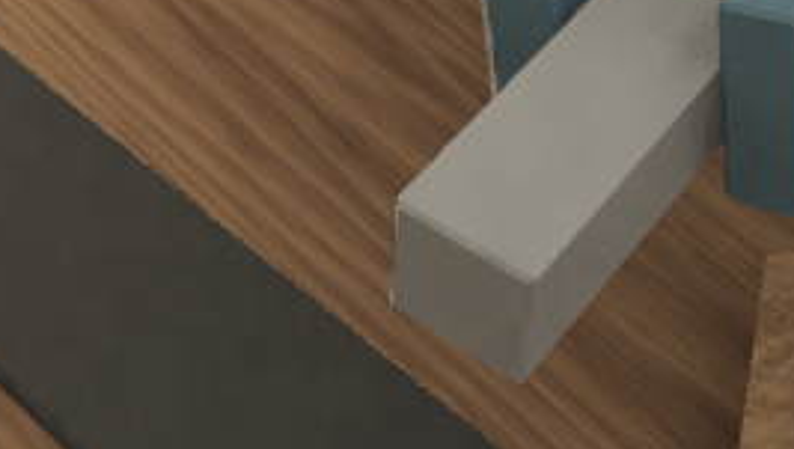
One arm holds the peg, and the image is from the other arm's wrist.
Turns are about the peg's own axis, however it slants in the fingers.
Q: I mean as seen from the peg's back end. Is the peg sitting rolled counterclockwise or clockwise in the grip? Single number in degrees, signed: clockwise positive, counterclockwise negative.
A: -11

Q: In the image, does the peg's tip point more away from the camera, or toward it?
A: Toward

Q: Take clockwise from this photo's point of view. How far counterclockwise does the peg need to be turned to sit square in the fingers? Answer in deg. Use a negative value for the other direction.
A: +11
